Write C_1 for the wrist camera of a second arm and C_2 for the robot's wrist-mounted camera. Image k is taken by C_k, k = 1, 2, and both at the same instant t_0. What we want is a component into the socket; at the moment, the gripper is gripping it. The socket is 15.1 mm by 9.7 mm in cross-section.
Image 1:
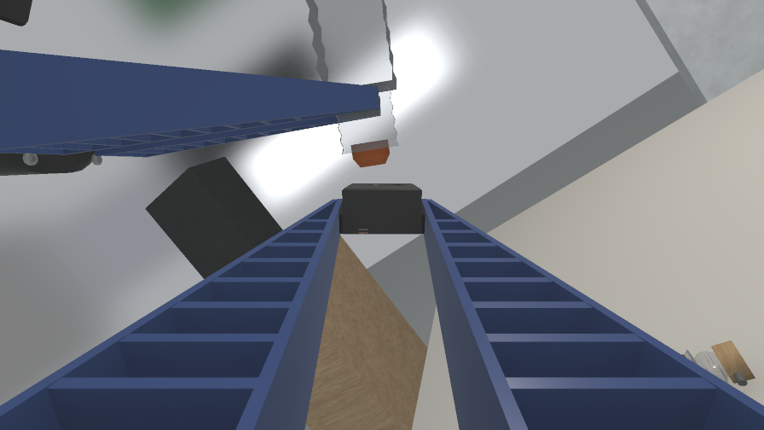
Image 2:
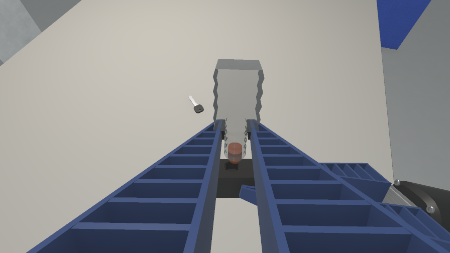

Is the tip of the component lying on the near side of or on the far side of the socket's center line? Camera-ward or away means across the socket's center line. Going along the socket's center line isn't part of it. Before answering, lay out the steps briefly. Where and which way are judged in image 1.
Image 1: tip at x=372, y=165, socket at x=386, y=185
Image 2: tip at x=234, y=159, socket at x=231, y=165
Let g be the gap along the axis, d the offset away from image 1's camera, and s the offset to the right in image 1
s ≈ -5.5 mm
In image 1 it looks 7.7 mm out along the axis: 1.0 g + 0.05 d = 7.7
In image 2 it looks 1.9 mm across the axis (right is positive): -1.0 d - 0.02 s = 1.9
Solving: g = 7.8 mm, d = -1.8 mm
Final answer: near side
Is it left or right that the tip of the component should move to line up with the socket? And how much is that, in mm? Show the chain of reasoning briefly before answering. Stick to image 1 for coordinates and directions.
Tip at x=372, y=165, socket at x=386, y=185
Gap along the axis ≈ 7.8 mm
Pushed straight in, it lands at x=372, y=185
Its miss has a component of 13.7 px left
Scale that way ≈ 2.5 px/mm
Offset = 13.7 / 2.5 = 5.5 mm
Final answer: right, 5.5 mm
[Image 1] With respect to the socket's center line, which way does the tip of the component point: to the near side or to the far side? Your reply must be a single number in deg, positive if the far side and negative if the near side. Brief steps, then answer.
If it were straight, the component would be seen about 90° from end-on
It's seen about 88° from end-on
Its tail end leans 90 - 88 = 2° to the near side, so its tip points to the far side
Final answer: 2
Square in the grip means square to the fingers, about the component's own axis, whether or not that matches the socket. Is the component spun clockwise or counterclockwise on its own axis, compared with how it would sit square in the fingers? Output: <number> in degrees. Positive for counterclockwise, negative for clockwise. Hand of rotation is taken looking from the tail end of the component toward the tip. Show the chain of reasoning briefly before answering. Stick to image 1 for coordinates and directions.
Across its tip, its midline runs from x=360, y=167 to x=385, y=163
Square in the fingers, that would run from x=360, y=167 to x=385, y=163
So it's rolled about 0°
Final answer: 0
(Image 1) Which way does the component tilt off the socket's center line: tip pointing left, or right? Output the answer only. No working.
right
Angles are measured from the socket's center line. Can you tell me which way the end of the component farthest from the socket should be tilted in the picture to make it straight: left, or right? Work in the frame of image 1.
Right
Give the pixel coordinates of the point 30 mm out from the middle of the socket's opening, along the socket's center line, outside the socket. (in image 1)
x=386, y=108
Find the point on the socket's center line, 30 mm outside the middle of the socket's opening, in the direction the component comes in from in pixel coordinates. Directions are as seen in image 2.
x=231, y=126
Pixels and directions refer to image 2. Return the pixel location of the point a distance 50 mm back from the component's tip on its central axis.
x=237, y=89
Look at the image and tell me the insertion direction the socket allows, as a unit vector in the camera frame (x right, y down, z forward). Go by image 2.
[0.02, 0.95, 0.31]
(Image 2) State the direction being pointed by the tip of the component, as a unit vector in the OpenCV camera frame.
[-0.02, 0.89, 0.45]
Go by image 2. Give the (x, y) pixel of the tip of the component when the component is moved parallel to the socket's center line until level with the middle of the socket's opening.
x=234, y=169
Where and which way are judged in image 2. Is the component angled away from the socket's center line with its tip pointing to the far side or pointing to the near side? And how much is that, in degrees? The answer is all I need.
far side, 9°
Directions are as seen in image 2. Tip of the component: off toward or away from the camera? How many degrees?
Away, 9°
